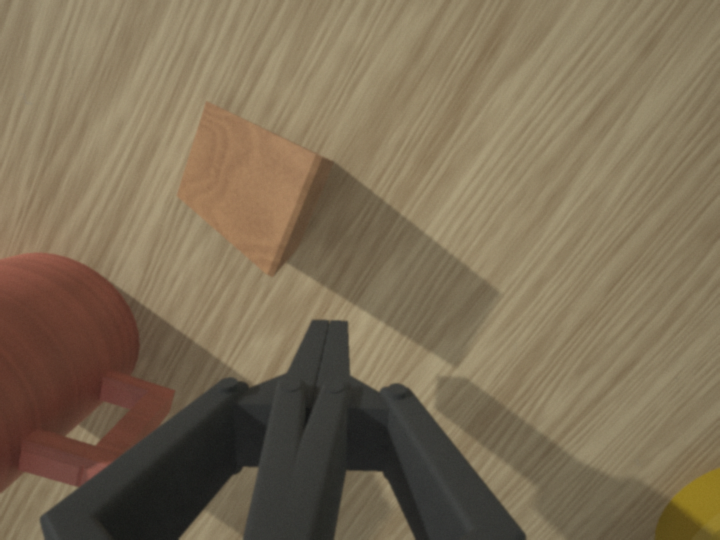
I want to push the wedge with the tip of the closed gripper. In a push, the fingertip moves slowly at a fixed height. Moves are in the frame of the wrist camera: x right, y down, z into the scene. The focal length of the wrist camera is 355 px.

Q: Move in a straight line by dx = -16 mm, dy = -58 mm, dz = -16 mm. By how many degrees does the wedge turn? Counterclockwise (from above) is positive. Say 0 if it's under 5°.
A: 19
